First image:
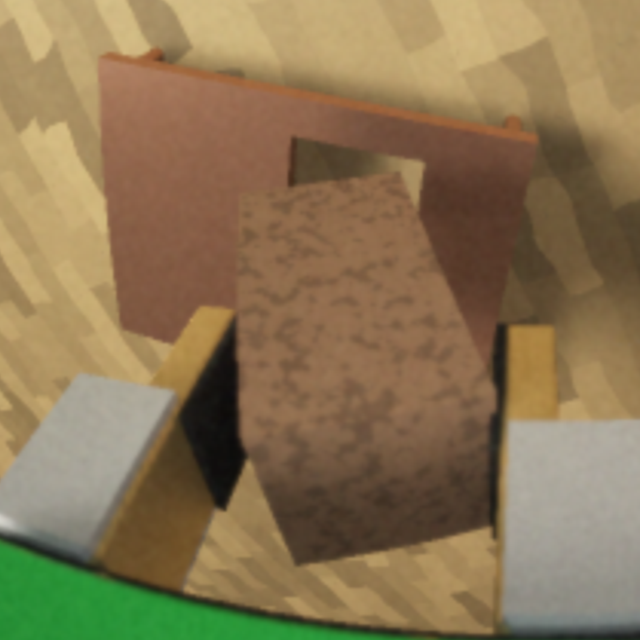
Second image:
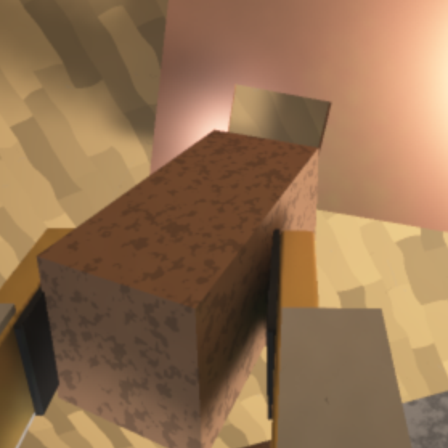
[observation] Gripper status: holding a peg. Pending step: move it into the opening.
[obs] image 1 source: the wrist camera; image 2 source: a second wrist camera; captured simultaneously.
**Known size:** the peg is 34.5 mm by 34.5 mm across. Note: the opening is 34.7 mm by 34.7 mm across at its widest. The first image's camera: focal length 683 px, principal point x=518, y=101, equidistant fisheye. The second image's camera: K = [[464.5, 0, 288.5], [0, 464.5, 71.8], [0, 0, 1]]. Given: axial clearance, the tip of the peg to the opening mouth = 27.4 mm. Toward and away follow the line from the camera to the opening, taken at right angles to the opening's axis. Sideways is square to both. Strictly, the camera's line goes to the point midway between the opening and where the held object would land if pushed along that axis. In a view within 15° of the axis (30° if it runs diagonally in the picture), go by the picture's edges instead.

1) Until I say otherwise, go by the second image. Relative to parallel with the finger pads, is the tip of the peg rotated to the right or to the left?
right

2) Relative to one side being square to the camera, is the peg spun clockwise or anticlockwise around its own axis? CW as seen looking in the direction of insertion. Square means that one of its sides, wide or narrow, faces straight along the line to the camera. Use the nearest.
anticlockwise

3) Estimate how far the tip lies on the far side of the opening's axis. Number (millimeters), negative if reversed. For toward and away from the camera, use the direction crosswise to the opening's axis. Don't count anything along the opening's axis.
+4.5

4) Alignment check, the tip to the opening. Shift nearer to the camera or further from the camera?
nearer

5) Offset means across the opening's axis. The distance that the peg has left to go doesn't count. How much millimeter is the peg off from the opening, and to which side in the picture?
1.8 mm to the left

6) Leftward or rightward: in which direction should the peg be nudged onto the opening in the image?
Rightward

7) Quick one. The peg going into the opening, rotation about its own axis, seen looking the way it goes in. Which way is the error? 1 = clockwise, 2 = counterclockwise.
2

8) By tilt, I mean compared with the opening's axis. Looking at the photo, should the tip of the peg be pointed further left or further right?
It should be pointed further left.

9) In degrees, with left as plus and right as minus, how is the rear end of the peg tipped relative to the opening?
+21°
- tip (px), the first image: x=329, y=250
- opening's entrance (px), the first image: x=350, y=209
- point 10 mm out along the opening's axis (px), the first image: x=341, y=228
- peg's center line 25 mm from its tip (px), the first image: x=344, y=321
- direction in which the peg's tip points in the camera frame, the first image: [-0.34, -0.37, 0.87]
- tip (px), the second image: x=264, y=189
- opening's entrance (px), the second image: x=275, y=136
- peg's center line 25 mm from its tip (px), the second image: x=225, y=234
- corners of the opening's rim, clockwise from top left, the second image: x=235, y=84, x=331, y=102, x=311, y=184, x=221, y=169
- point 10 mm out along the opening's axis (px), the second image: x=273, y=149
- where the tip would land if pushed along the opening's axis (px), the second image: x=268, y=147
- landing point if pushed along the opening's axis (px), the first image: x=357, y=194
